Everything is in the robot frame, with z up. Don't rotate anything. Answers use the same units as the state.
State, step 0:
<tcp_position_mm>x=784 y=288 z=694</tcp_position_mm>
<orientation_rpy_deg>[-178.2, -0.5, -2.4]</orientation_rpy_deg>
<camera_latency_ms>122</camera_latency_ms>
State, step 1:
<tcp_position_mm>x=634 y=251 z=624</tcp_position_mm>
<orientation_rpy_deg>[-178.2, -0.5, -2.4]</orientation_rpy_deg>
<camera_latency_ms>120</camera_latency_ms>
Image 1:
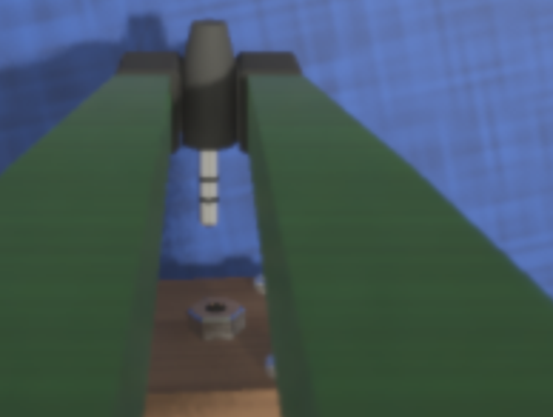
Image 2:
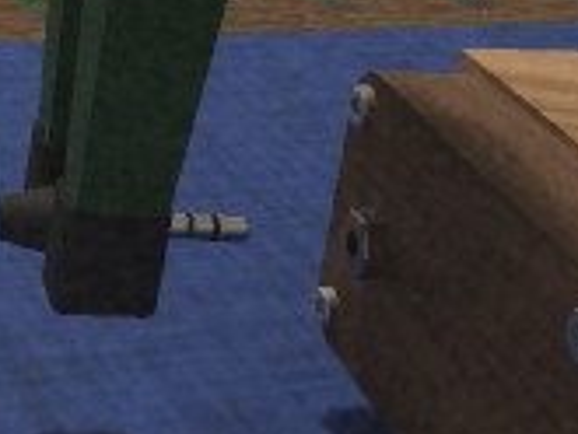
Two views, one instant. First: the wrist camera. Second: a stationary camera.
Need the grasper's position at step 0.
x=784 y=288 z=694
